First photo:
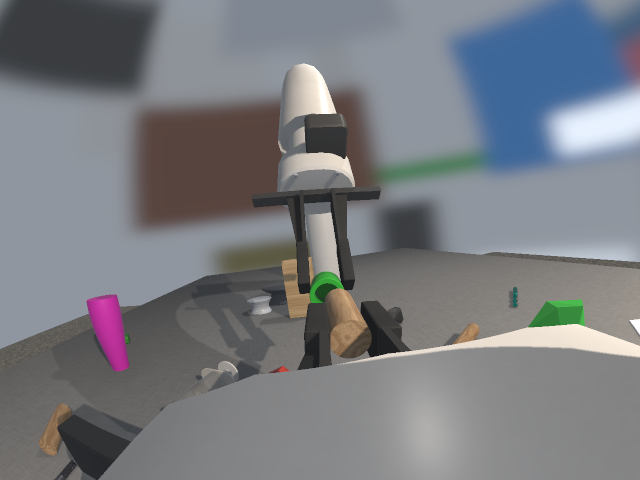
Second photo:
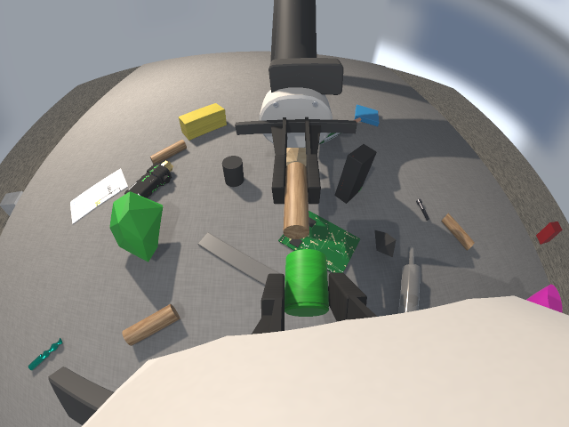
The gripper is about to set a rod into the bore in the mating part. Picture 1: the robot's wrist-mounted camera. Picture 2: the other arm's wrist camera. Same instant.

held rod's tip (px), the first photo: [338, 301]
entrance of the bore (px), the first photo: [327, 295]
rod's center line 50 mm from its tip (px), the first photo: [349, 337]
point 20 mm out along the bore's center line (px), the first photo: [328, 304]
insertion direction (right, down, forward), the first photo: [-0.01, -0.02, 1.00]
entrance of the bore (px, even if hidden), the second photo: [306, 258]
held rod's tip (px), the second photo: [296, 232]
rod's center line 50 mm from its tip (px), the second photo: [296, 171]
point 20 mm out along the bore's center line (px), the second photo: [305, 227]
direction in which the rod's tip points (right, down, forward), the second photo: [-0.03, 0.80, -0.60]
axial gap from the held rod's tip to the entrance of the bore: 16 mm
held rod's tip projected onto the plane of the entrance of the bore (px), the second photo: [295, 258]
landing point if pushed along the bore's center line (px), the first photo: [336, 294]
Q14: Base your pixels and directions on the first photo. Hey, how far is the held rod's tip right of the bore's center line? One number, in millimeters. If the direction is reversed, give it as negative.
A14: +5
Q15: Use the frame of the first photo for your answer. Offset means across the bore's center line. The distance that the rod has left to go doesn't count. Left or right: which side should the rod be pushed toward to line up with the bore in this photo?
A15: left
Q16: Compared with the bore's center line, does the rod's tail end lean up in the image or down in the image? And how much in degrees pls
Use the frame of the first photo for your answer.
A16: 0°
